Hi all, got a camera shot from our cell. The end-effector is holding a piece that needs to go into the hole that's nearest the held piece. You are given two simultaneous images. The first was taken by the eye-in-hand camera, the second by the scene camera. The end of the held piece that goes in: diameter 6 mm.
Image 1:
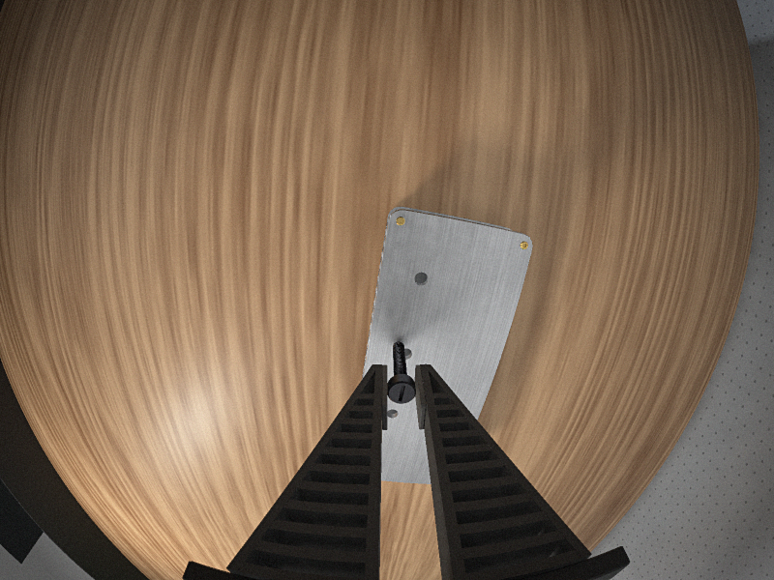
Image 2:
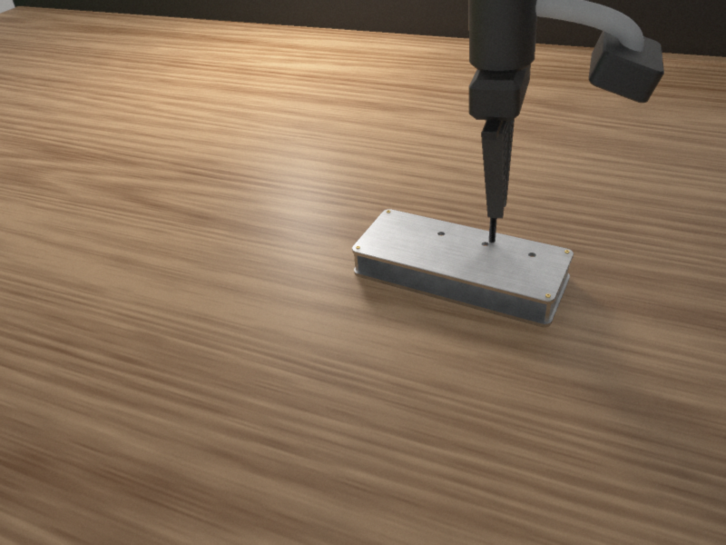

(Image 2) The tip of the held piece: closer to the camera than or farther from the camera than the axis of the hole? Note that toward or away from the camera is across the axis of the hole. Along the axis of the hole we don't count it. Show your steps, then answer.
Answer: Image 2: leading end at (491, 241), hole at (485, 244)
Image 1: leading end at (398, 346), hole at (405, 353)
Let g be the gap along the axis, d the offset away from image 2's camera, and s the offset to the right in image 2
s ≈ 5.4 mm
In image 2 it looks 2.8 mm out along the axis: 0.81 g + 0.58 d = 2.8
In image 1 it looks -3.2 mm across the axis (right is positive): -1.0 d = -3.2
Solving: g = 1.2 mm, d = 3.2 mm
Answer: farther
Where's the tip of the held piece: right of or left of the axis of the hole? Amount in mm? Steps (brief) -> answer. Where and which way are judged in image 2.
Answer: Leading end at (491, 241), hole at (485, 244)
Gap along the axis ≈ 1.1 mm
Pushed straight in, it lands at (491, 242)
Its miss has a component of 6.4 px right
Scale that way ≈ 1.18 px/mm
Offset = 6.4 / 1.18 = 5.4 mm
Answer: right, 5.4 mm
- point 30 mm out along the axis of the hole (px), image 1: (409, 387)
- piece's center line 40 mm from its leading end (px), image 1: (401, 393)
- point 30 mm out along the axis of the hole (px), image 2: (487, 214)
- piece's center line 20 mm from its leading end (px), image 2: (493, 221)
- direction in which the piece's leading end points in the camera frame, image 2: [0.06, 0.79, 0.61]
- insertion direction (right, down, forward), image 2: [0.06, 0.79, 0.61]
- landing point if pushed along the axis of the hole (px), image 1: (398, 345)
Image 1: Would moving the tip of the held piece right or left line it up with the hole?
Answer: right
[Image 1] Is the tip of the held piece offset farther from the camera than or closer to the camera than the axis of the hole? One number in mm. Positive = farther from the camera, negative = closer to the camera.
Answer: -5.3
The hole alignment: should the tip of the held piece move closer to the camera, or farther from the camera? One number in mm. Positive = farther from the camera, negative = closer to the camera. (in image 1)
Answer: 5.3
